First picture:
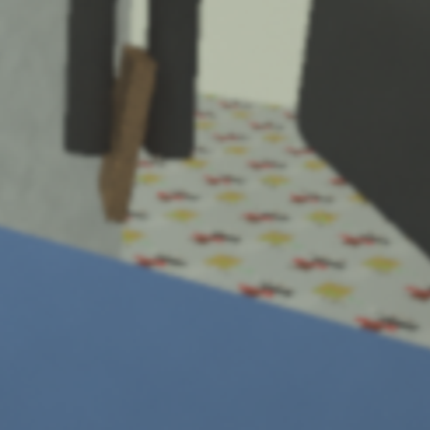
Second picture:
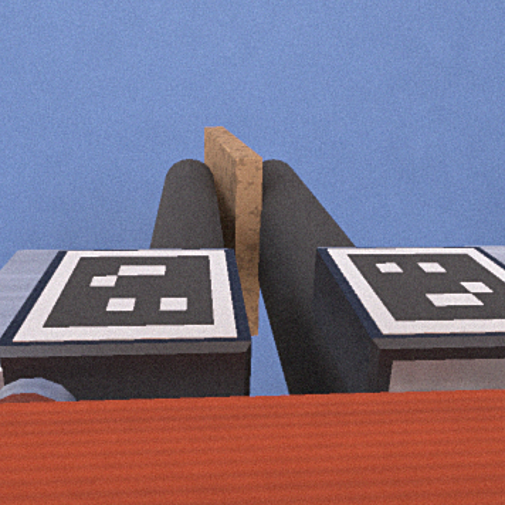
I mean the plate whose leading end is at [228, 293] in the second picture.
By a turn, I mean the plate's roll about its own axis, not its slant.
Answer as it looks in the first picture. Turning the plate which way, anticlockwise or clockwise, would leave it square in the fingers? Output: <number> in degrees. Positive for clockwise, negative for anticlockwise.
-8
